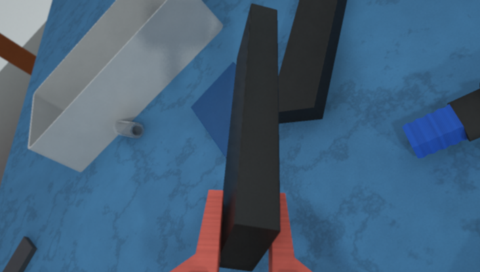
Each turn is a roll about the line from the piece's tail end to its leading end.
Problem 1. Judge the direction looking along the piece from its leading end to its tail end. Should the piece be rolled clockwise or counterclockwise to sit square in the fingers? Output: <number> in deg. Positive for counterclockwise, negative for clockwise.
-11

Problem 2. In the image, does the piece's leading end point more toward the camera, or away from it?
away
